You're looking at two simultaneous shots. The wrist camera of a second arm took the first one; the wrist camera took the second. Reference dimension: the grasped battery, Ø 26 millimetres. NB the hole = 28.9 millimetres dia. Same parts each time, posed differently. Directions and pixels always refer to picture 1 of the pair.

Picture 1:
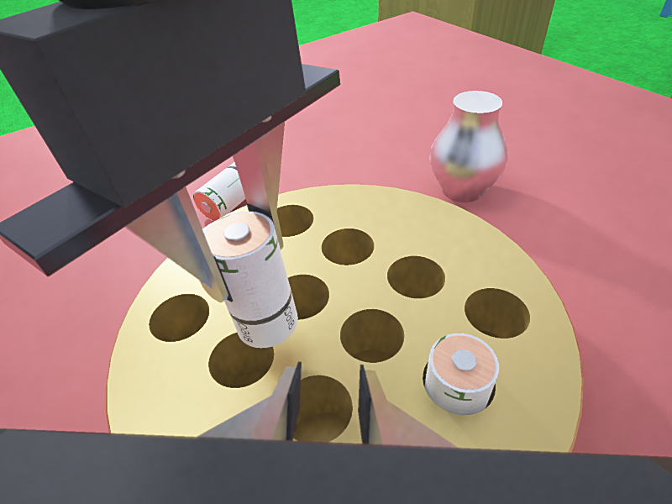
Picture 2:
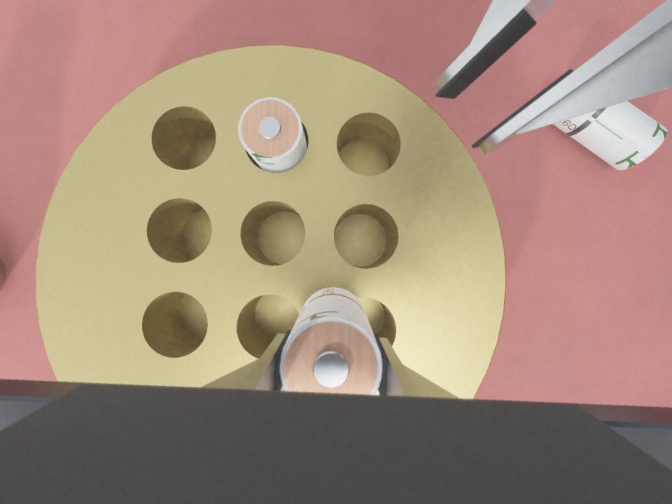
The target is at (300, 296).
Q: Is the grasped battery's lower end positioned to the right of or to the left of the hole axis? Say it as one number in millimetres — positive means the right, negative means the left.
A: -17.0
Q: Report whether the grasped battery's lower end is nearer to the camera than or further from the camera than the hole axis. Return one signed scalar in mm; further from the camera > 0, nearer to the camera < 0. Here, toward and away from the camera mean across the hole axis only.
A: -23.2
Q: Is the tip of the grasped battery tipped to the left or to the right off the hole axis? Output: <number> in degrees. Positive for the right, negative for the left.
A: 2
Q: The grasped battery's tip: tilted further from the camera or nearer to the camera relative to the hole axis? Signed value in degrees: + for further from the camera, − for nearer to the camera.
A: -3
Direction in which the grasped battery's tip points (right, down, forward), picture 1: [0.11, 0.73, 0.67]

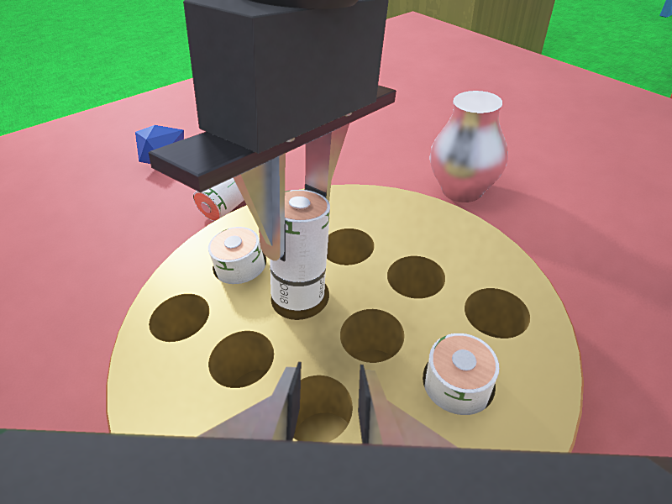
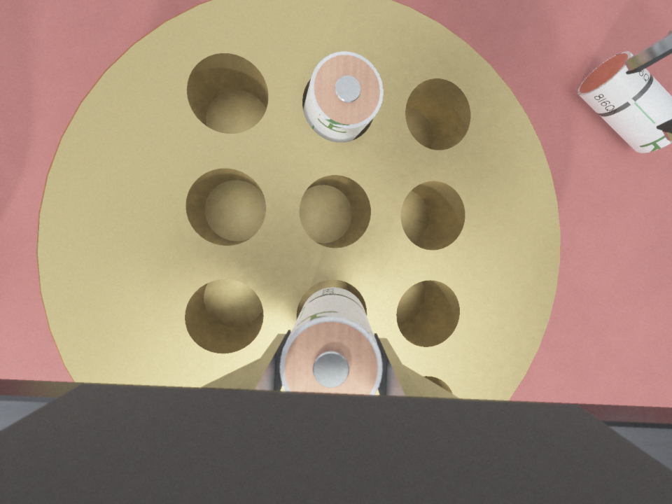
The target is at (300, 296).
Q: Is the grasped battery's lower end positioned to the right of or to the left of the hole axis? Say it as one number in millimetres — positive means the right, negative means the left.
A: -0.8
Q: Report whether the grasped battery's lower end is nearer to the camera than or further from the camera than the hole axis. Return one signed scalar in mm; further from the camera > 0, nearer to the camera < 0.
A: 0.9
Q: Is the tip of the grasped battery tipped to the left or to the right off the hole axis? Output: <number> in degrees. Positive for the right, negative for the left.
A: -9
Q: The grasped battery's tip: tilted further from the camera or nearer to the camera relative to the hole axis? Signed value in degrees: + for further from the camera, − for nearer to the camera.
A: -6
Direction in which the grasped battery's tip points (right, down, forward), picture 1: [-0.07, 0.79, 0.61]
